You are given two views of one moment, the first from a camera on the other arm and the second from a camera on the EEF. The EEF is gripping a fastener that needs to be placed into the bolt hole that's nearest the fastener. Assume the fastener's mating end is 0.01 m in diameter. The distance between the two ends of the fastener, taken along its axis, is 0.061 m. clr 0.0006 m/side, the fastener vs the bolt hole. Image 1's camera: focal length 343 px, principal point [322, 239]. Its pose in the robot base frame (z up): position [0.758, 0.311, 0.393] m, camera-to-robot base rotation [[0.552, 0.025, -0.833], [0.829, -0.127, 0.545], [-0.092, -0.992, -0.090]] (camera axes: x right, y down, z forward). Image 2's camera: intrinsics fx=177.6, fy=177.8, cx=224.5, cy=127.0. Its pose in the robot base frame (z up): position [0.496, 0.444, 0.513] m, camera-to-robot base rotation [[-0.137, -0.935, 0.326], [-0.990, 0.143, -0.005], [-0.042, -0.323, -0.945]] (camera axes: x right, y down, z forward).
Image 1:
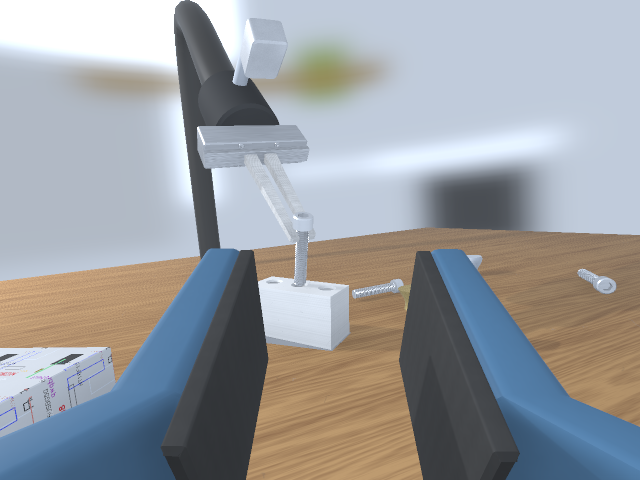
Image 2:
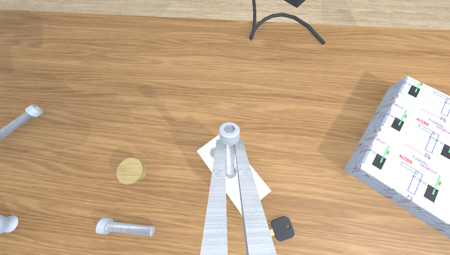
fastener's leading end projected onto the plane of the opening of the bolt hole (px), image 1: [300, 284]
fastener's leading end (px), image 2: [229, 170]
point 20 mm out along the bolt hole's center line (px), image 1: [298, 260]
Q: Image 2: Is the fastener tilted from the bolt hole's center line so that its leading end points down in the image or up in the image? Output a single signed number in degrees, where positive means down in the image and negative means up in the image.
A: +20
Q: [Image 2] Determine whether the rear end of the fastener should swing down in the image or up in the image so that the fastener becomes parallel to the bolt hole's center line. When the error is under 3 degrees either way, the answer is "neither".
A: down
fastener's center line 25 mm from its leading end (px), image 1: [301, 256]
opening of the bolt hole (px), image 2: [229, 171]
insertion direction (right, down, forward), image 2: [0.09, 0.39, 0.92]
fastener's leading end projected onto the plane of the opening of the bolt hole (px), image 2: [229, 170]
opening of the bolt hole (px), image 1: [299, 284]
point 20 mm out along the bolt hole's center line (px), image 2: [228, 167]
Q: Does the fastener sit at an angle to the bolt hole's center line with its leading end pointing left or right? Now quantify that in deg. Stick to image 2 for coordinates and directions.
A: 4 degrees left
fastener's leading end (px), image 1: [299, 282]
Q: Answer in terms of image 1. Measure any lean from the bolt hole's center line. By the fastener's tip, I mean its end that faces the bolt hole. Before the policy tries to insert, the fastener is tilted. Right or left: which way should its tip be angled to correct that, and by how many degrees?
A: Right, 3 degrees
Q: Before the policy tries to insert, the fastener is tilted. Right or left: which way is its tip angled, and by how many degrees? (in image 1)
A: Left, 3 degrees
